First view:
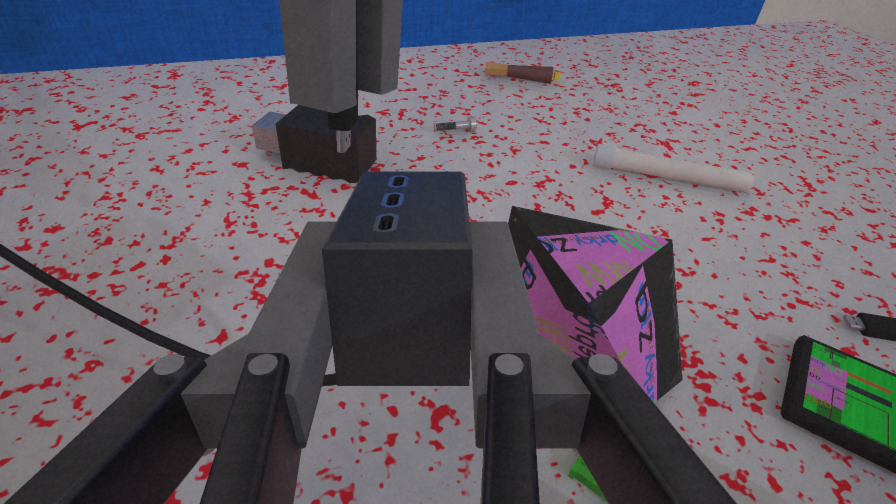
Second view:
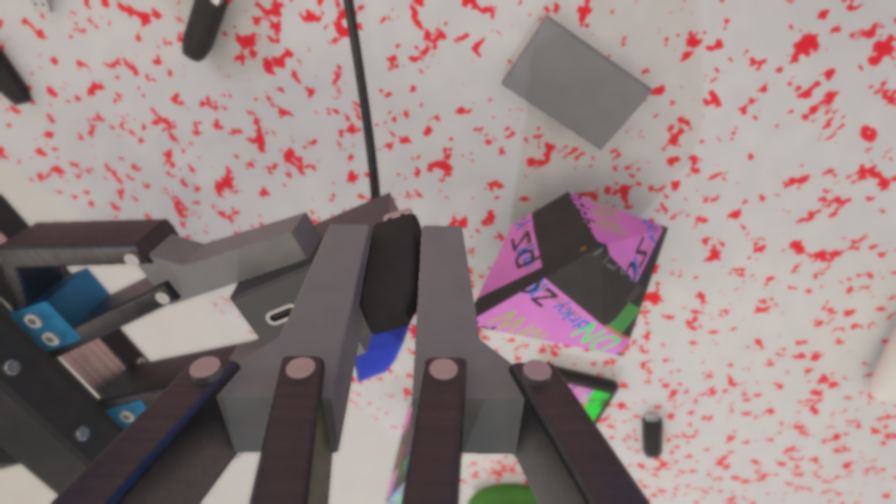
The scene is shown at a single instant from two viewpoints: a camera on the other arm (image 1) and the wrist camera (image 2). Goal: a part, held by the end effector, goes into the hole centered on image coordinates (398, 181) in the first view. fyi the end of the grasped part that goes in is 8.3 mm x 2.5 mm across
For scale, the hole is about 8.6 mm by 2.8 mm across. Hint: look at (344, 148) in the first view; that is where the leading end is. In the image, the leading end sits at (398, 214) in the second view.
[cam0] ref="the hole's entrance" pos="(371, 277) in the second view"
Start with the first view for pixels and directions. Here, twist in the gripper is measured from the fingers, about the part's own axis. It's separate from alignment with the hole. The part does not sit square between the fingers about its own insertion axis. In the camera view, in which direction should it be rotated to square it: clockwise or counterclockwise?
Clockwise
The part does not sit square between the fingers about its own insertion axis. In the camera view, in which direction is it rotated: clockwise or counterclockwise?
Counterclockwise
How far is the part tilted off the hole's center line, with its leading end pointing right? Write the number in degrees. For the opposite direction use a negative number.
-4
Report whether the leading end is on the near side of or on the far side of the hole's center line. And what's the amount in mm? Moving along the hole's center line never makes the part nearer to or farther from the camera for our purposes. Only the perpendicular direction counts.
Far side, 19 mm
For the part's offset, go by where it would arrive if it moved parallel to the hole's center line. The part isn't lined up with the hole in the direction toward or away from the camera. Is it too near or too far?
Too far
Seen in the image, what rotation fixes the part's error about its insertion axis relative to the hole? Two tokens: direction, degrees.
anticlockwise 4
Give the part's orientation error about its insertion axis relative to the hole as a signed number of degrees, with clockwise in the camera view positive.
4°
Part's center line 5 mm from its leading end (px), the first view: (343, 131)
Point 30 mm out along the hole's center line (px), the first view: (393, 61)
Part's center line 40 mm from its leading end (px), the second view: (389, 306)
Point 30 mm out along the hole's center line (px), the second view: (366, 337)
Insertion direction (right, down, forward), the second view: [-0.09, -0.45, 0.89]
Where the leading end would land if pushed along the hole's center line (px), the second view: (398, 207)
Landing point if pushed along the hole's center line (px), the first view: (345, 165)
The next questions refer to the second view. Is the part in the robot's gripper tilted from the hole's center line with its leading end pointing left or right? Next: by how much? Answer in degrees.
Right, 2°
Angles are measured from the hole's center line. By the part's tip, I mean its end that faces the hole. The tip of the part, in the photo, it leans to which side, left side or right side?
right
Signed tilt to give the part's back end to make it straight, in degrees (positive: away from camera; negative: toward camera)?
-6°
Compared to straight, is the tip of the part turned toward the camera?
Yes
